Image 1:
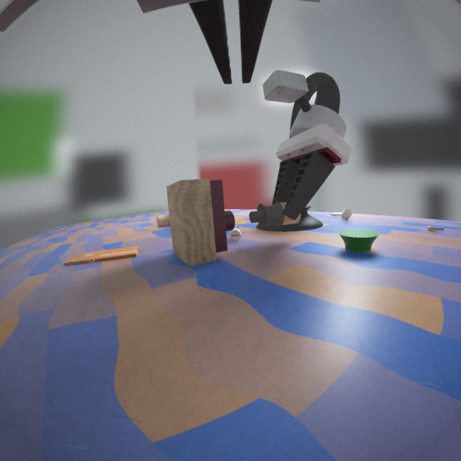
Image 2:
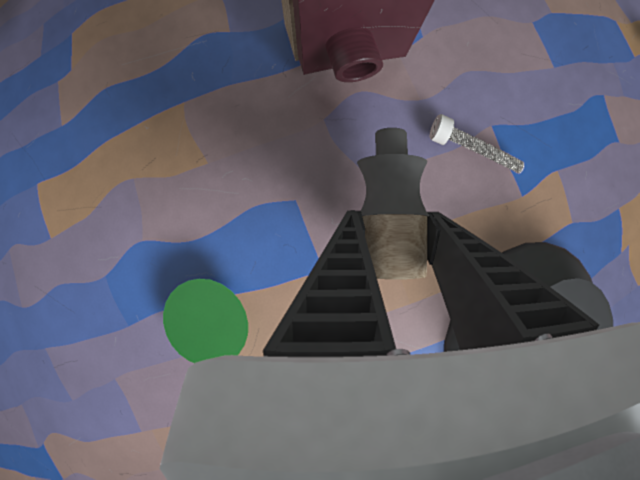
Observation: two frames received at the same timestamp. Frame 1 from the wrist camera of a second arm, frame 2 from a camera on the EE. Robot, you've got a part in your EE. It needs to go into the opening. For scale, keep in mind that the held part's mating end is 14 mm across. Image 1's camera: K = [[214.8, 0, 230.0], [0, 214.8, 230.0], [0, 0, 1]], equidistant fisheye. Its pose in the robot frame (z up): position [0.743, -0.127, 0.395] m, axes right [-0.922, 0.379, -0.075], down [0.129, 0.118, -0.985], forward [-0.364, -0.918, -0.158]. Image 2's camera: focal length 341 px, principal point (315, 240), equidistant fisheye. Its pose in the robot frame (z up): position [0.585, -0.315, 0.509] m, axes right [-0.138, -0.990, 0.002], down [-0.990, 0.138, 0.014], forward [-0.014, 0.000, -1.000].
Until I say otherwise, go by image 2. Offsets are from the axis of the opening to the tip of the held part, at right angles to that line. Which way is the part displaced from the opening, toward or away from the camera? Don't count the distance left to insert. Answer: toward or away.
away
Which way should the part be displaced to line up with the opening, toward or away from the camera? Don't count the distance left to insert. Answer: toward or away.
toward
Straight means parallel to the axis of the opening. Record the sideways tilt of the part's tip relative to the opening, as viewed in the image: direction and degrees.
Right, 13°
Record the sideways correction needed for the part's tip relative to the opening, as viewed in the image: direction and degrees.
Left, 13°
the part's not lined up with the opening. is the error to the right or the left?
to the right
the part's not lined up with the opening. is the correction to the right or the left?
to the left
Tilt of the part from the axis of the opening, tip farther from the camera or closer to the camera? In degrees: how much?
farther, 5°
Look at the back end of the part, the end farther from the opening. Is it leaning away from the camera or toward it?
Toward it
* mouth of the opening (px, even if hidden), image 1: (230, 220)
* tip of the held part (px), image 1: (251, 217)
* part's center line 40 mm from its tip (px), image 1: (280, 214)
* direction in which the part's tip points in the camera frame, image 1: [-0.96, 0.13, -0.23]
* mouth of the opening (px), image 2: (359, 71)
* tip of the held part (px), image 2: (390, 132)
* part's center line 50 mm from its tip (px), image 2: (393, 247)
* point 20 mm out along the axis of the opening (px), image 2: (372, 110)
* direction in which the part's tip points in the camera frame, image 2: [0.00, -1.00, 0.00]
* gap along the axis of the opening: 31.4 mm
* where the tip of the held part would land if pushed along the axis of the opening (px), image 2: (370, 69)
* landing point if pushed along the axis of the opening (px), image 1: (227, 220)
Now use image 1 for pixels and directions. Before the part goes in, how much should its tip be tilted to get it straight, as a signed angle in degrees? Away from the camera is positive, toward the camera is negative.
-14°
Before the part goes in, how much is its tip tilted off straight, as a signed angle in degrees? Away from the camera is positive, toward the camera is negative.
+14°
